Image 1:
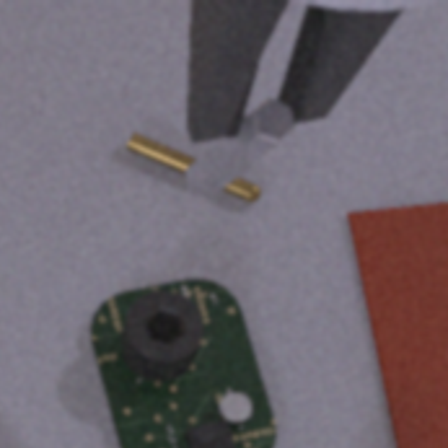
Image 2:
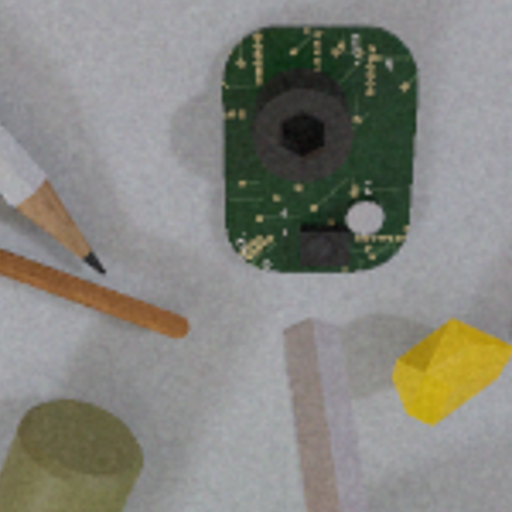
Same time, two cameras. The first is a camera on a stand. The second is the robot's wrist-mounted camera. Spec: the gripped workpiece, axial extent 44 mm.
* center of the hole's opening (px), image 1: (164, 325)
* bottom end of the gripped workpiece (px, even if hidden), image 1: (203, 179)
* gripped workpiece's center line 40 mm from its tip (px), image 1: (268, 125)
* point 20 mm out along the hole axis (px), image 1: (175, 286)
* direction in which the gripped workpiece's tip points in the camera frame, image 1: [-0.18, 0.03, 0.98]
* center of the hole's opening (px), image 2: (302, 136)
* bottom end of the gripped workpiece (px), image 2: (310, 334)
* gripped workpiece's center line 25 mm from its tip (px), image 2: (331, 485)
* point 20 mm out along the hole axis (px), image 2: (305, 181)
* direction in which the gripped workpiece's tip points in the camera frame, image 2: [-0.09, -0.76, 0.64]
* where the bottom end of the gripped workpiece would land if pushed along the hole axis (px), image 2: (300, 140)
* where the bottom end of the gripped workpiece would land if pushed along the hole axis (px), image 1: (163, 328)
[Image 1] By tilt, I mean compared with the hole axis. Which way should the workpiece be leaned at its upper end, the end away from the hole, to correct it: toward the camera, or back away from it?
Back away from it
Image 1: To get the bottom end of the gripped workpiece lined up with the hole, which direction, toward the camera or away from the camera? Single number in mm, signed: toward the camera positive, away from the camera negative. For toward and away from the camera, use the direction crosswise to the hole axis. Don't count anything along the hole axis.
-1
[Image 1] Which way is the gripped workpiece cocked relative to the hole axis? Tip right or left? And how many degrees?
left, 13°
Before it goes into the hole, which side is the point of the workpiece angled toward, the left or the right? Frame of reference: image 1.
It's angled toward the left.
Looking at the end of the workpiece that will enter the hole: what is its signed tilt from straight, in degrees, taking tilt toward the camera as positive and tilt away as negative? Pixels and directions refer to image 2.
18°
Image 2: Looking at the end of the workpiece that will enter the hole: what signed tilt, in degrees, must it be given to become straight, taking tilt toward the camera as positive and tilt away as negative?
-18°
